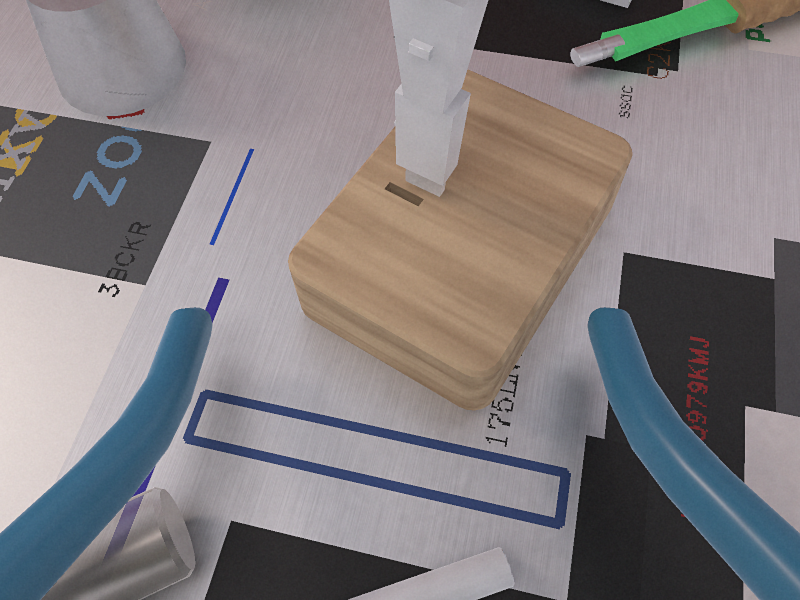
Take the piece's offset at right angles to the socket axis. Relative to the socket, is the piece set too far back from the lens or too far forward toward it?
Too far back from the lens, 1 mm.
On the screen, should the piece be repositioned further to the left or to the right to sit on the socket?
It should be repositioned further to the left.
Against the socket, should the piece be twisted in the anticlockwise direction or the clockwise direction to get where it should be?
clockwise
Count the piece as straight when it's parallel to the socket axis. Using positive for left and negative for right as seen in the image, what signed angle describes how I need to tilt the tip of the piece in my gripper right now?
-3°
